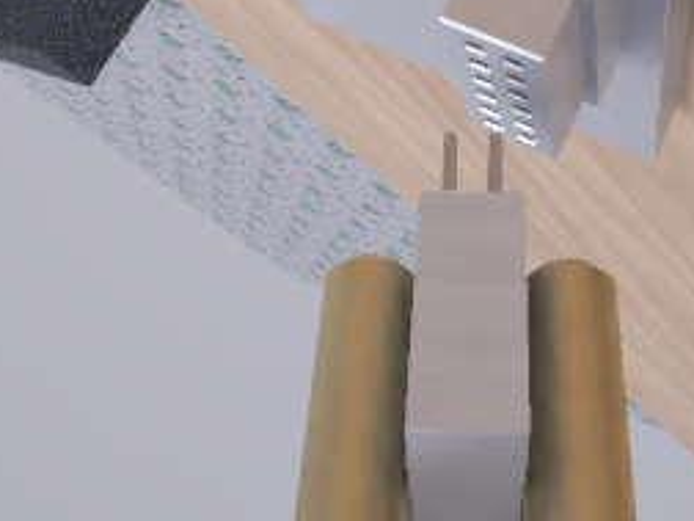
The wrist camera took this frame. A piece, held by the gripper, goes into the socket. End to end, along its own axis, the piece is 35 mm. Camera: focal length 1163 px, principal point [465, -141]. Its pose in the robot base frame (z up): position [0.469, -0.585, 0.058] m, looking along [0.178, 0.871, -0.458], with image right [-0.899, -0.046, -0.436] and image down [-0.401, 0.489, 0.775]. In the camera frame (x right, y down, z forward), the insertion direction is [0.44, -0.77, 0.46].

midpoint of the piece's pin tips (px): [471, 205]
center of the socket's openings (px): [501, 95]
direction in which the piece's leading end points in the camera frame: [0.02, -0.61, 0.79]
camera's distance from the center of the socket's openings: 15.3 cm
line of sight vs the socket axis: 72°
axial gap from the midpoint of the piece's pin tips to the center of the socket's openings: 14.7 mm
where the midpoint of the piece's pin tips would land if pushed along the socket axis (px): [522, 99]
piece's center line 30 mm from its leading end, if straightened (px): [352, 455]
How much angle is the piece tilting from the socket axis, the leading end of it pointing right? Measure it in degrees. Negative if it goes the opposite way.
-20
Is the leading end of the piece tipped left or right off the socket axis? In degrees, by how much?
left, 20°
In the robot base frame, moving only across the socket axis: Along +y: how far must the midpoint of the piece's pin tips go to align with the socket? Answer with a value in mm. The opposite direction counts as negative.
2.1
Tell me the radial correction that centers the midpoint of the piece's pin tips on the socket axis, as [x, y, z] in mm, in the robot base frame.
[2.7, 2.1, 0.0]
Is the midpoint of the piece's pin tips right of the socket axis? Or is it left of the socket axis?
right
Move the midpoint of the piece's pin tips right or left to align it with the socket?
left
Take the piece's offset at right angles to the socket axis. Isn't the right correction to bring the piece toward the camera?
No
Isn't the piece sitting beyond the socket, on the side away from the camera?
No
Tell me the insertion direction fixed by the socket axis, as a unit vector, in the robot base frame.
[0.00, 0.00, -1.00]
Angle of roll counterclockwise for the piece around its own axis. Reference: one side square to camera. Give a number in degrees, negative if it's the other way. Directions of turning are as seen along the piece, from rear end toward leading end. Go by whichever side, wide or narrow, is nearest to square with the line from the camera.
0
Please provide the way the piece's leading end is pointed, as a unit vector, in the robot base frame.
[0.37, 0.39, -0.85]
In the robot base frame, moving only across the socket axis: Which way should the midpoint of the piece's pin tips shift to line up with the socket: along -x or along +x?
+x
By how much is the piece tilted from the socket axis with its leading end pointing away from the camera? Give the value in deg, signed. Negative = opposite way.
26
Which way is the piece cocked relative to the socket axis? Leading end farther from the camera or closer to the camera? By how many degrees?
farther, 26°
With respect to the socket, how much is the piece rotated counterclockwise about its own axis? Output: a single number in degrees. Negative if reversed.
-2
